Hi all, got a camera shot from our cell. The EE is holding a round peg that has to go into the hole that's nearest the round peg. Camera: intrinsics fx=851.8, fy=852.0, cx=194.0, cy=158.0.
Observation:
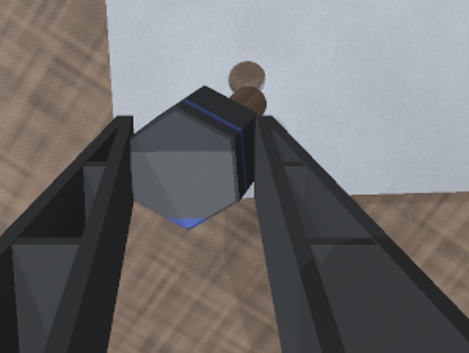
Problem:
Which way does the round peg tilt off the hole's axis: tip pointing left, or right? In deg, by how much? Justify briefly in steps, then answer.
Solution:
Tip at (249, 103)
30 mm back along its center line: (210, 141)
If it were straight, that would be at (259, 144)
The difference has a component of 48.2 px left
At about 5.44 px/mm, that's 48.2 / 5.44 = 8.9 mm
Its tail end leans asin(8.9 / 30) = 17° that way, so its tip points right
Final answer: right, 17°
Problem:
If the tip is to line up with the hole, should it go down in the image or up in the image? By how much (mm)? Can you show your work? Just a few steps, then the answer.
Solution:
Tip at (249, 103), hole at (247, 79)
Gap along the axis ≈ 19.4 mm
Pushed straight in, it lands at (244, 83)
Its miss has a component of 3.3 px down in the image
Scale that way ≈ 4.11 px/mm
Offset = 3.3 / 4.11 = 0.8 mm
Final answer: up, 0.8 mm
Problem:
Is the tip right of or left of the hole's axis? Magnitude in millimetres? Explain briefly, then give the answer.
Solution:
Tip at (249, 103), hole at (247, 79)
Gap along the axis ≈ 19.4 mm
Pushed straight in, it lands at (244, 83)
Its miss has a component of 3.6 px left
Scale that way ≈ 4.2 px/mm
Offset = 3.6 / 4.2 = 0.9 mm
Final answer: left, 0.9 mm
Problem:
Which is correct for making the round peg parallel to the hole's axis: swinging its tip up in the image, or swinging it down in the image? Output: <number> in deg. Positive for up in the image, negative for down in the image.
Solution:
0
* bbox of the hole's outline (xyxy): [229, 61, 266, 97]
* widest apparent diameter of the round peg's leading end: 36 px
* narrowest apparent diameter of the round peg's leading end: 34 px
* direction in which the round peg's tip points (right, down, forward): [0.30, -0.30, 0.91]
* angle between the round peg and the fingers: 17°
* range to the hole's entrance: 20.4 cm
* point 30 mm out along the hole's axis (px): (256, 112)
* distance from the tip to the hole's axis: 1.2 mm
